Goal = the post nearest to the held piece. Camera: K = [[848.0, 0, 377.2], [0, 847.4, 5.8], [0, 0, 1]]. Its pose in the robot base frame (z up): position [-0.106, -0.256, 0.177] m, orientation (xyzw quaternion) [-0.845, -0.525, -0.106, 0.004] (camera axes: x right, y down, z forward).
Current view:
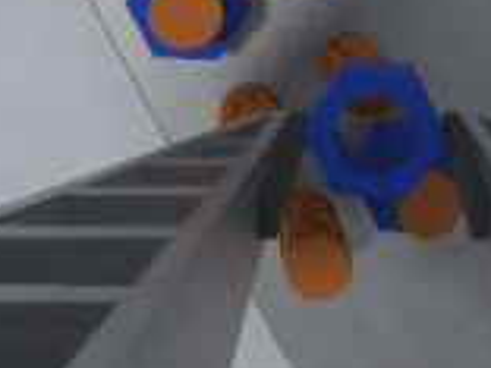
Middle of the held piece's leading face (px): [374, 119]
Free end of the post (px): [370, 85]
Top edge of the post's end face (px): [370, 52]
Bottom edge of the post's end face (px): [370, 119]
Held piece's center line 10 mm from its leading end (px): [374, 135]
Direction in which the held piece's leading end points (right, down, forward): [0.00, -0.12, 0.99]
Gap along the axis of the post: 4.9 mm
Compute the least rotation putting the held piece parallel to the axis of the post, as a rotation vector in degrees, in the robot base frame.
[-10, 4, 0]
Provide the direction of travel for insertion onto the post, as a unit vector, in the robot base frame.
[0.00, 0.00, -1.00]
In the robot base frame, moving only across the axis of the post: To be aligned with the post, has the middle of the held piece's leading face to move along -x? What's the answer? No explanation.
Yes
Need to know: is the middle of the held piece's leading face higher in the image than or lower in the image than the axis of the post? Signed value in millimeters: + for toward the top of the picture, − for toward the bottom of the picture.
-4.5
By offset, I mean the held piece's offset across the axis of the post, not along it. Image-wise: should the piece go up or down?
Up
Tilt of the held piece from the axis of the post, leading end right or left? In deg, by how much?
Right, 10 deg
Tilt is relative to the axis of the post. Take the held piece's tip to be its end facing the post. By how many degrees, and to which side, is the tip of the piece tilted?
10° to the right
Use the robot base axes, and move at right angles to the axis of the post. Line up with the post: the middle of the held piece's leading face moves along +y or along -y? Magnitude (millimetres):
+y, 2.0 mm
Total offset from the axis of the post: 4.5 mm
